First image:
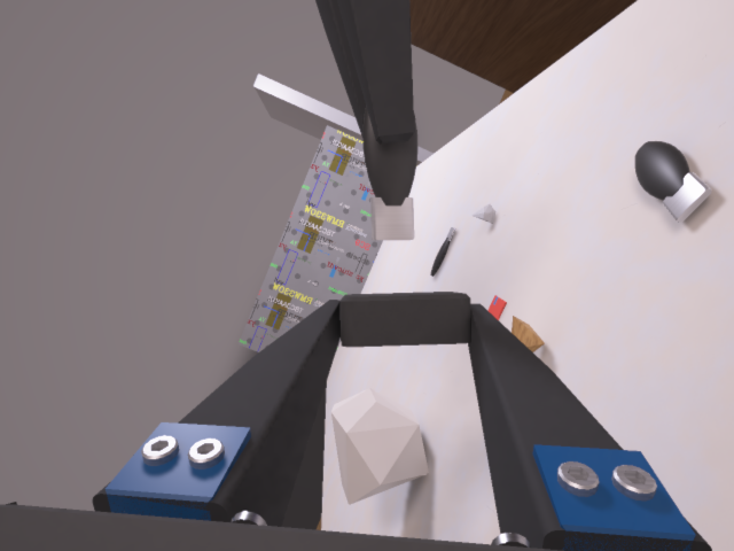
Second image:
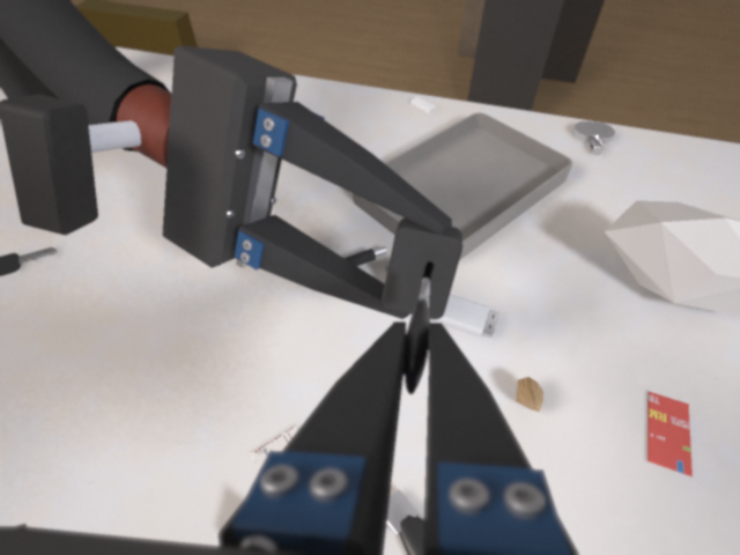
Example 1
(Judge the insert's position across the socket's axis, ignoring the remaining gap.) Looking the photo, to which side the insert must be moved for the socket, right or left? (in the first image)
Right
